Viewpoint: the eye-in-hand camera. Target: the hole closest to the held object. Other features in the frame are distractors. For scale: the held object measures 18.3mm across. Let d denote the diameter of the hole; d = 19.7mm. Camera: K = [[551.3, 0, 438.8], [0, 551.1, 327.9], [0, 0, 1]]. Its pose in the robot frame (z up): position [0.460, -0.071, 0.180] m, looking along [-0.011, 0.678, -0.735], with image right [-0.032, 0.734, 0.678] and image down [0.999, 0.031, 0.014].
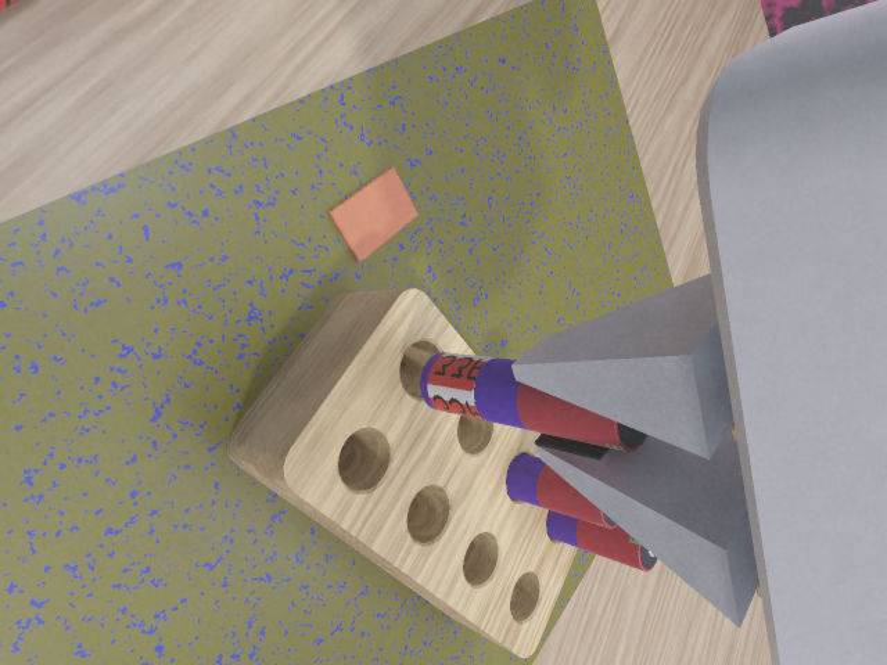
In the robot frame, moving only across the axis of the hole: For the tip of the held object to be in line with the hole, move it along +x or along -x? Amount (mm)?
-x, 2.6 mm
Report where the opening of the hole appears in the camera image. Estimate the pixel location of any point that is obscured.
[424, 369]
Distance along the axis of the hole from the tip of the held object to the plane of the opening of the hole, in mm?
13.6 mm
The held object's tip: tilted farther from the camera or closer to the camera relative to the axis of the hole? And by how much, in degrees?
closer, 1°
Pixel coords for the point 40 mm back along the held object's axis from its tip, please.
[546, 397]
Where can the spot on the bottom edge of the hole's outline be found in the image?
[420, 398]
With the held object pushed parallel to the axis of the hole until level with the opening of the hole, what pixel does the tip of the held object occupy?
[413, 377]
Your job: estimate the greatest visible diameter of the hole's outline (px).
58 px
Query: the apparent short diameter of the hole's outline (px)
43 px
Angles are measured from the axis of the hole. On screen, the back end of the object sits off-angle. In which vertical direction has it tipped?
Down
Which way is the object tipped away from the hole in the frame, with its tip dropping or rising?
rising
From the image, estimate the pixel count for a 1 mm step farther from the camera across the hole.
2.2
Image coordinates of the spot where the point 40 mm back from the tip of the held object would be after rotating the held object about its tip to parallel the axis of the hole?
[545, 393]
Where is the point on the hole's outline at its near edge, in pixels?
[401, 366]
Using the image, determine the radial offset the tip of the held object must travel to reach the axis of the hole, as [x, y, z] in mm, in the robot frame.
[-2.6, 4.8, 0.0]
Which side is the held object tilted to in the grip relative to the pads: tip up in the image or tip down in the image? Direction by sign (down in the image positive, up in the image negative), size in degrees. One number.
0
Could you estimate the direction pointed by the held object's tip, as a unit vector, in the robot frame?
[-0.03, -0.01, -1.00]
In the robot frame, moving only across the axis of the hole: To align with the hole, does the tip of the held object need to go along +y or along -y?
+y
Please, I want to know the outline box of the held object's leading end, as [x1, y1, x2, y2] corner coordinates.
[419, 352, 461, 409]
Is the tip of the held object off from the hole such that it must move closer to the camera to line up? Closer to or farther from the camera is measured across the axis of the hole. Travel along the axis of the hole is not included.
no
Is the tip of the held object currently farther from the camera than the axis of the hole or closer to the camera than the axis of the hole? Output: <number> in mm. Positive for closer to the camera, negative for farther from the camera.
4.5
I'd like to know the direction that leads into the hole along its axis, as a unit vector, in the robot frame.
[0.00, 0.00, -1.00]
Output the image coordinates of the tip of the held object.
[441, 380]
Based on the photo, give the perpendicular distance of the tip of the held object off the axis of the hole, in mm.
5.4 mm
